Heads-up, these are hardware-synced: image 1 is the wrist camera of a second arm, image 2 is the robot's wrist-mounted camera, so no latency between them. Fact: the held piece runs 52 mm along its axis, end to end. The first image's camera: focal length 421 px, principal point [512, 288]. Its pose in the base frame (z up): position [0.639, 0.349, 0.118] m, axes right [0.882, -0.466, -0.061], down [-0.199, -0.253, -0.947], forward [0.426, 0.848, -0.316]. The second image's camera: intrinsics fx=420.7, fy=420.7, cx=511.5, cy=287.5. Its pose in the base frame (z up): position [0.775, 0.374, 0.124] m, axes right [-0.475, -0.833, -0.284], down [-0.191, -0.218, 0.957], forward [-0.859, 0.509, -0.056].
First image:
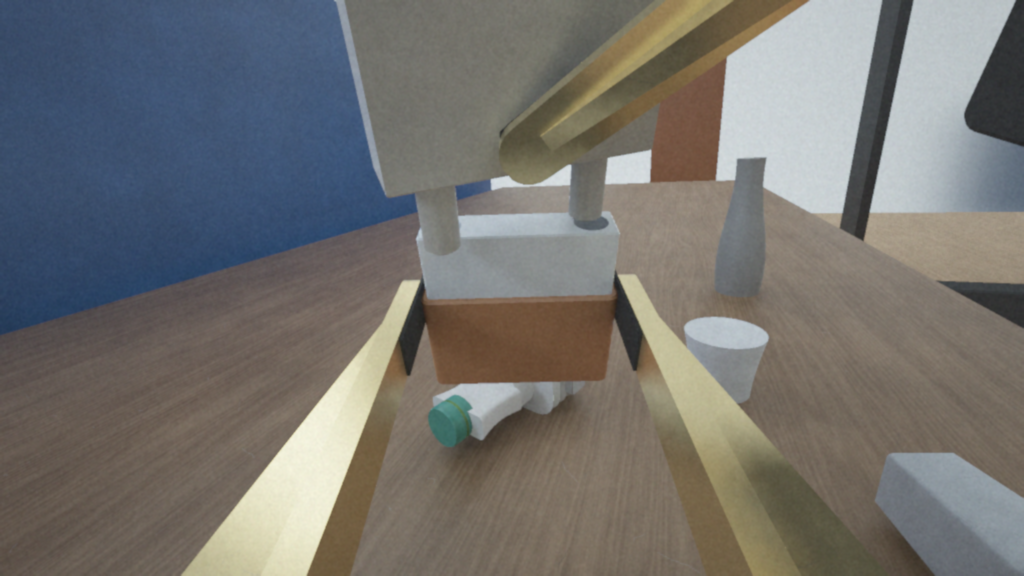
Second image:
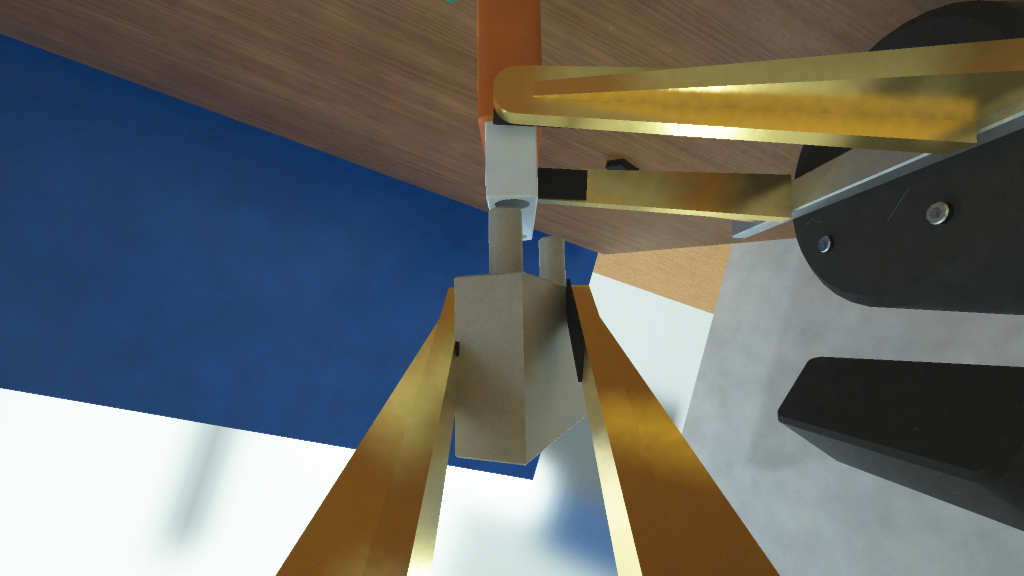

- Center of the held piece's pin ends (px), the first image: [517, 230]
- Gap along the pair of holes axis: 0.9 mm
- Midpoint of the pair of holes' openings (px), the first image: [517, 224]
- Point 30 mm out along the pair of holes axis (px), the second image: [515, 338]
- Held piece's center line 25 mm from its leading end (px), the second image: [533, 322]
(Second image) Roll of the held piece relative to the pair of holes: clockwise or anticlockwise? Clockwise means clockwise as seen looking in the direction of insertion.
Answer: Anticlockwise
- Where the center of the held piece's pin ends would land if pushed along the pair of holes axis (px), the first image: [517, 234]
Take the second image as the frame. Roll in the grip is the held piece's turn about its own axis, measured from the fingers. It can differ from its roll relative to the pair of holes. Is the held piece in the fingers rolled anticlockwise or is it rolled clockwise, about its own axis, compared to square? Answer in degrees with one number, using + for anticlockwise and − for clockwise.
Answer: 22
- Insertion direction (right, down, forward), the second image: [-0.02, -1.00, 0.10]
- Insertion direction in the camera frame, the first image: [0.03, 0.81, 0.59]
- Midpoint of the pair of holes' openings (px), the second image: [513, 223]
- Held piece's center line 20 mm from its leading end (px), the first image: [516, 136]
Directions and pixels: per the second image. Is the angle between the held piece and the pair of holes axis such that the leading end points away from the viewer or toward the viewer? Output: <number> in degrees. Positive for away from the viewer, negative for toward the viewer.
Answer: 0
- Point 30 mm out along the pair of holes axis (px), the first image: [513, 79]
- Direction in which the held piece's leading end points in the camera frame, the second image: [-0.02, -0.99, 0.10]
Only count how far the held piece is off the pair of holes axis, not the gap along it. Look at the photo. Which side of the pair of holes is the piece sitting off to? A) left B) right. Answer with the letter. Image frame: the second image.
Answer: B
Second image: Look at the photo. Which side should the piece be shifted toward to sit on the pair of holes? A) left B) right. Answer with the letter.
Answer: A
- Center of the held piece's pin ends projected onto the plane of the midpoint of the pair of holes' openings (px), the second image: [531, 222]
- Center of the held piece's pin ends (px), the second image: [531, 226]
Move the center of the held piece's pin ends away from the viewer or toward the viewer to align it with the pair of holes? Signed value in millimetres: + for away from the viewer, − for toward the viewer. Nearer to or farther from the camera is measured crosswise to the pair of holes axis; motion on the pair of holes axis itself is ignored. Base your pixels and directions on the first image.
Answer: 4.7
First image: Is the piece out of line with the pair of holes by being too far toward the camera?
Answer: Yes
